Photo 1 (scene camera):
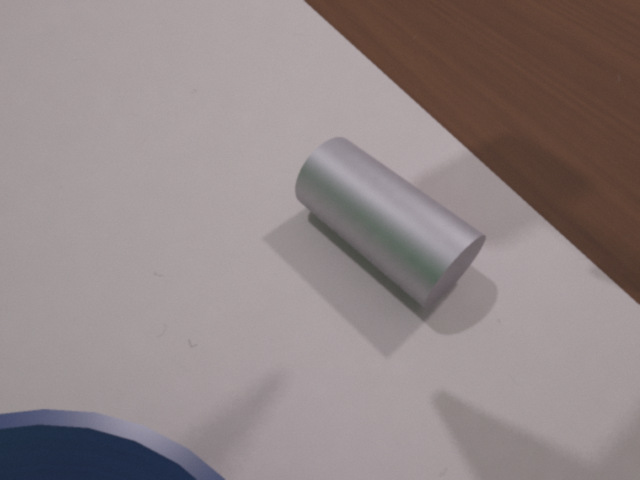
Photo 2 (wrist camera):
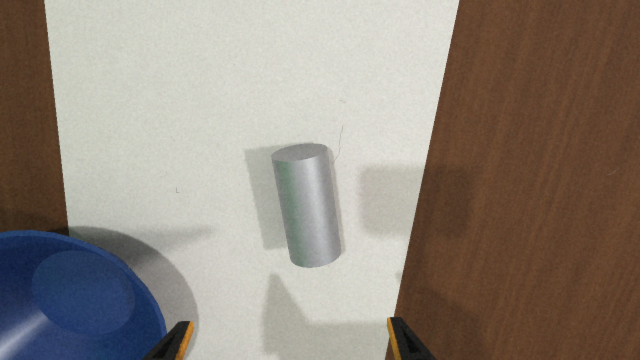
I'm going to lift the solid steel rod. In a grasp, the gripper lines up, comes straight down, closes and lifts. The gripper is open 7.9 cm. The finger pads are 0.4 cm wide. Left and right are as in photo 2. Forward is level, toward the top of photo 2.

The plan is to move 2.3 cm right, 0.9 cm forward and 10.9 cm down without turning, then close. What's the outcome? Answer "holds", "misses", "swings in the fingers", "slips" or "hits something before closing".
holds

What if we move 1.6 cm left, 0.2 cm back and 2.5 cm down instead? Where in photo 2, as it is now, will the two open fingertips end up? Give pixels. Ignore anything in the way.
(174, 291) and (343, 288)

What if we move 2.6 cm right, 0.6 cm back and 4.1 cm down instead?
(267, 279) and (422, 276)

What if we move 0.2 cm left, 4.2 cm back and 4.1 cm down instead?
(218, 337) and (366, 334)

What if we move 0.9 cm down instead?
(198, 310) and (382, 306)

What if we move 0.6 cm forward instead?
(192, 312) and (387, 308)

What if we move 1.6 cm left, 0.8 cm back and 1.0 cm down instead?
(165, 325) and (346, 321)

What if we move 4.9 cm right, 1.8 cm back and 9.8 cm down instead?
(313, 244) and (435, 242)
